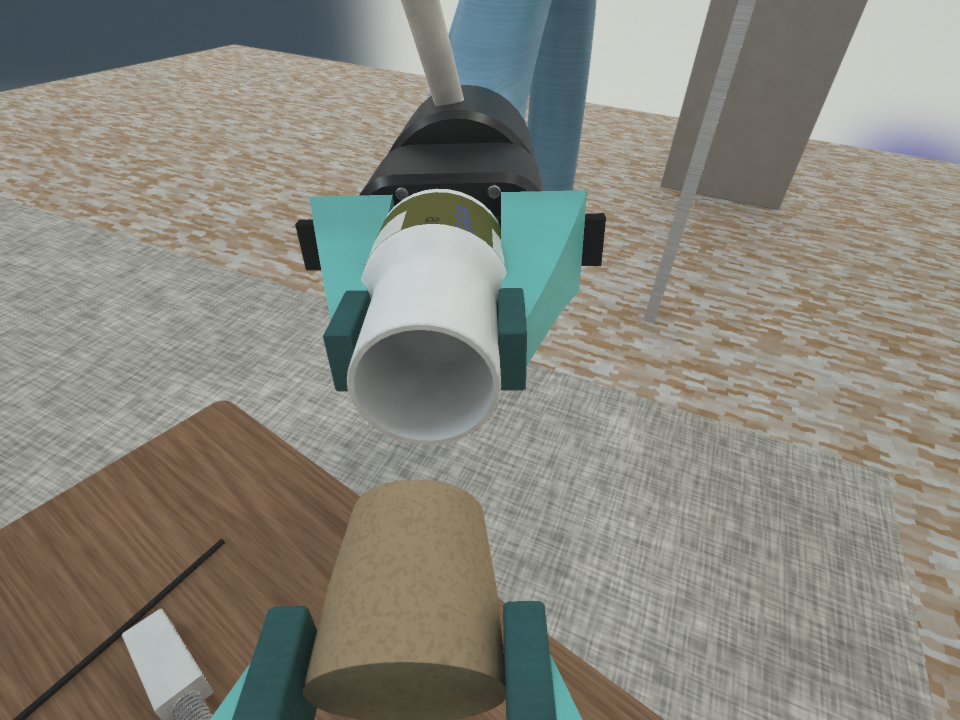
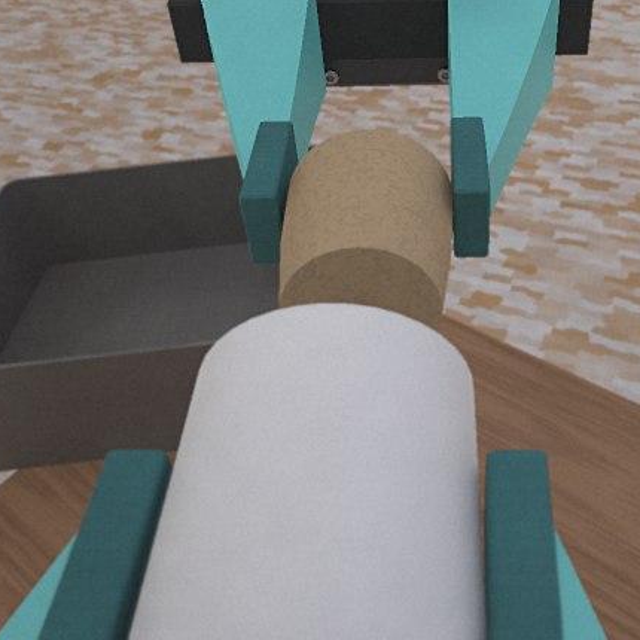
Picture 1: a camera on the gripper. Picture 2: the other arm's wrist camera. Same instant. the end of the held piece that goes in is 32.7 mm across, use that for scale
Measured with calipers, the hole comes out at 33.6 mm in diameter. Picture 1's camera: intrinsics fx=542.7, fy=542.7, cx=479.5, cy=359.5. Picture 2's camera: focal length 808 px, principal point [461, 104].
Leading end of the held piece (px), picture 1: [418, 516]
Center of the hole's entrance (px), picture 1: [424, 389]
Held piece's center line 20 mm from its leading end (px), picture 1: [412, 610]
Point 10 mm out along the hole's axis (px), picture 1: [420, 416]
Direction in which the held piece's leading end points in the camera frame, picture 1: [-0.02, -0.69, 0.72]
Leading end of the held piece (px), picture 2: [361, 312]
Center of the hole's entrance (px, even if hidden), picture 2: [337, 391]
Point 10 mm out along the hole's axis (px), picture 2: [343, 331]
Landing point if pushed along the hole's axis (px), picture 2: [350, 451]
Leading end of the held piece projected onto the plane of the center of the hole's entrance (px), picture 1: [427, 435]
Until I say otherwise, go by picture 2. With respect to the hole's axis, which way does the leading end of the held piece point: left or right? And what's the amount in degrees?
0 deg
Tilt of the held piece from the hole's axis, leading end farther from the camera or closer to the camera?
Closer
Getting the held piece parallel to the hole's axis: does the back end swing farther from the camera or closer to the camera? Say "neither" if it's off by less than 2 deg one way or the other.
Closer
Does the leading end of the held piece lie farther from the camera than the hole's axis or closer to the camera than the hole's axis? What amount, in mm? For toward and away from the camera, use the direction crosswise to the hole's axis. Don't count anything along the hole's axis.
14.7 mm farther
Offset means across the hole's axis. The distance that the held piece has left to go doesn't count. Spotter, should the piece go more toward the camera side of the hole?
Yes
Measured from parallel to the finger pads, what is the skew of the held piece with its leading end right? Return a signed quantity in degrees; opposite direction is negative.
1
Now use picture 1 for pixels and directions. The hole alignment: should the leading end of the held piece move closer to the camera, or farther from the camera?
Closer
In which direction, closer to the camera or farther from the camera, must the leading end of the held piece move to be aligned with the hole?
Closer
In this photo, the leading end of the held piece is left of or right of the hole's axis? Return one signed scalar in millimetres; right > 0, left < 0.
2.2
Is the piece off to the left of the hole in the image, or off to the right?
It's off to the right.
